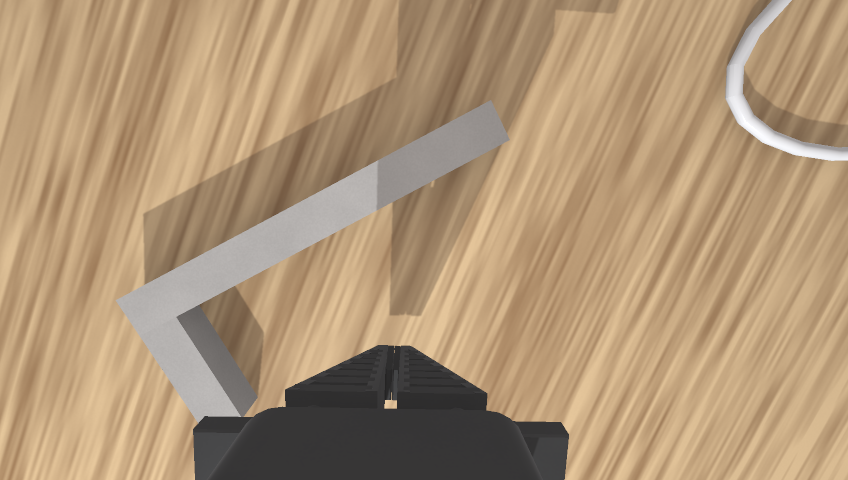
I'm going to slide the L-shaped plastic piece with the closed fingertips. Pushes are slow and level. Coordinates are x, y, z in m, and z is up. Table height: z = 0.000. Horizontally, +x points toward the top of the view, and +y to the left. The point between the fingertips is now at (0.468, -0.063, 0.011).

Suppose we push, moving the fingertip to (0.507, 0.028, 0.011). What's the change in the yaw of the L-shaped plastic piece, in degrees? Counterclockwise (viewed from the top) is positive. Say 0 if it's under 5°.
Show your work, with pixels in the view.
The push goes from (394, 359) to (155, 267).
In the view, it goes mostly left.
The center of mass is at (289, 254).
The push's line passes below the center of mass.
Pushing left, below the center of mass, turns it clockwise.
Answer: -17
